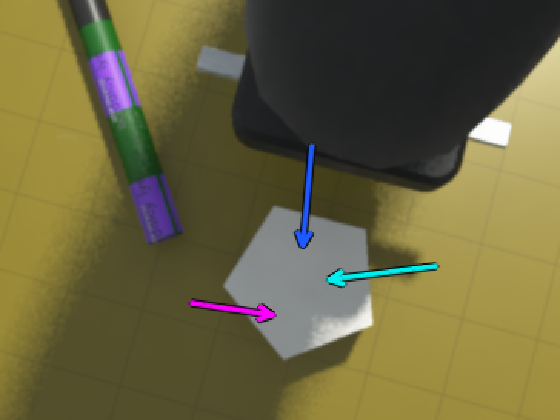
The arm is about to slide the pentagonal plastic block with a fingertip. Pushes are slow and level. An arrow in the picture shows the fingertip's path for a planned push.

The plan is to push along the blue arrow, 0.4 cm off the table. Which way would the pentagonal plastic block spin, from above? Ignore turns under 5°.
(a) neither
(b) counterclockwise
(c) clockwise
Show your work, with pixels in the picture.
The push goes from [311, 145] to [302, 245].
In the picture, it goes mostly down.
The center of mass is at [302, 281].
The push's line passes through the center of mass.
Pushing down, through the center of mass, slides it with almost no turn.
Answer: a
